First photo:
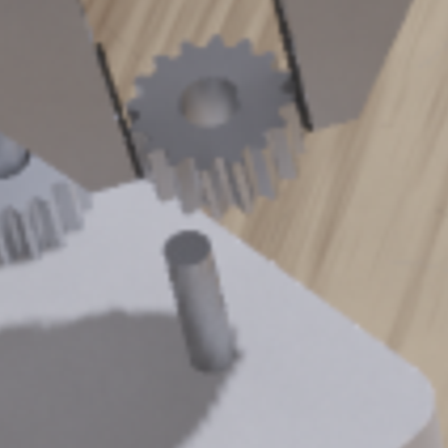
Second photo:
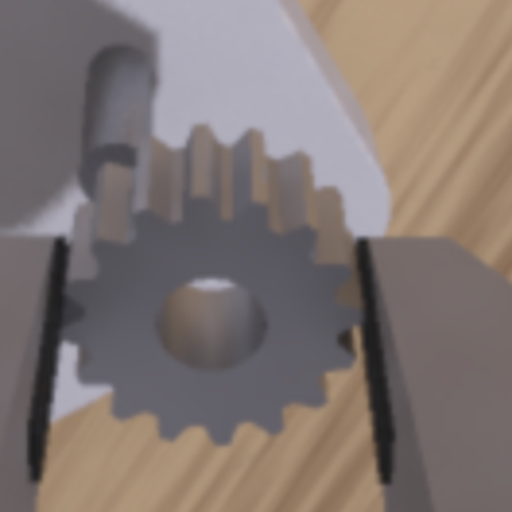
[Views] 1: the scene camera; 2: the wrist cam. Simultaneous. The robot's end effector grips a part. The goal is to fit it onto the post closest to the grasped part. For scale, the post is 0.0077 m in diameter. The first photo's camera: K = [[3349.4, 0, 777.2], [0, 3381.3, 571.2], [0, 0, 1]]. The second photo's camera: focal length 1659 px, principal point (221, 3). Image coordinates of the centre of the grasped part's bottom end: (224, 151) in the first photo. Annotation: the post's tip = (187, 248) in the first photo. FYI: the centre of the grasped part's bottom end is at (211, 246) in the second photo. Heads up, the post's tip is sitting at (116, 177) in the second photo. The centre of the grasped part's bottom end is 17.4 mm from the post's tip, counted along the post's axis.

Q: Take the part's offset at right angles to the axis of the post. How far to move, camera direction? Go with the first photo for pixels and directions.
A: 2 mm toward the camera.
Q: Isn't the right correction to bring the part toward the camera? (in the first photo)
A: Yes
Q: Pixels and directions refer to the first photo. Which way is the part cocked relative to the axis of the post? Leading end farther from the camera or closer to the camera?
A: farther
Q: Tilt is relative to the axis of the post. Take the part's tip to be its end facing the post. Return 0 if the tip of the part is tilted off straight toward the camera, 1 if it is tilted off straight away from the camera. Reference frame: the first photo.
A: 1
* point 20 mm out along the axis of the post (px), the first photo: (165, 161)
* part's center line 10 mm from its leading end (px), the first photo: (212, 110)
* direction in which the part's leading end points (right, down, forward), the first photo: [0.03, 0.51, 0.86]
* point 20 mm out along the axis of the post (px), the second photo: (112, 276)
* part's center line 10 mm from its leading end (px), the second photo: (211, 310)
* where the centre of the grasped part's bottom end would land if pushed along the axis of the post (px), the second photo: (205, 162)
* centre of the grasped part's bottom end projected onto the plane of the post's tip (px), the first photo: (240, 227)
